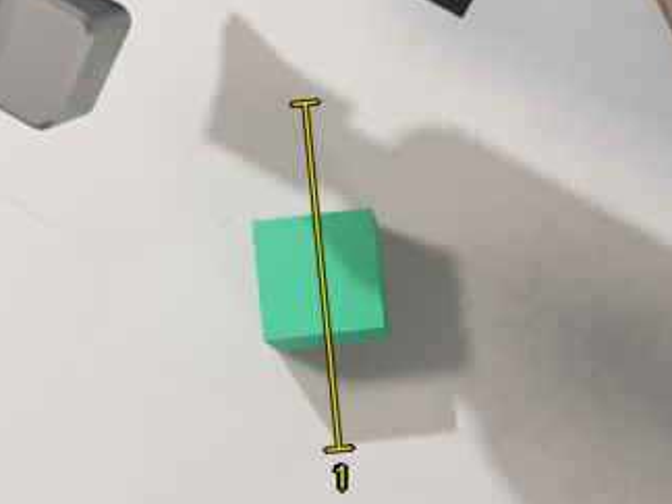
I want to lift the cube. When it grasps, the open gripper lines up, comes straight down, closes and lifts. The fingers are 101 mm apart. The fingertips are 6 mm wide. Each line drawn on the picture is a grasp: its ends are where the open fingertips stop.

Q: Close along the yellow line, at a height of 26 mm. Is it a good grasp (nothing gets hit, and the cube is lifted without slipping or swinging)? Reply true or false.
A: true
